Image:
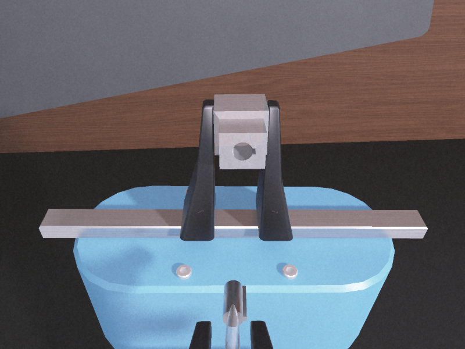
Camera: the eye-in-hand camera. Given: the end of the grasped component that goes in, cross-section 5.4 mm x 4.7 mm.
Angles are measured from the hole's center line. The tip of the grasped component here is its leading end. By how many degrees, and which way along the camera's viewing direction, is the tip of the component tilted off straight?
10.0° away from the camera
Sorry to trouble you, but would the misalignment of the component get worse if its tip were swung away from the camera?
Yes
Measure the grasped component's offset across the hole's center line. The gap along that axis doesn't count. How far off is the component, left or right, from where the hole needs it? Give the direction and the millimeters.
4.0 mm left
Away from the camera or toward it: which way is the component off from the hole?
away
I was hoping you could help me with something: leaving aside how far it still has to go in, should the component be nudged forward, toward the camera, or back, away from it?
forward
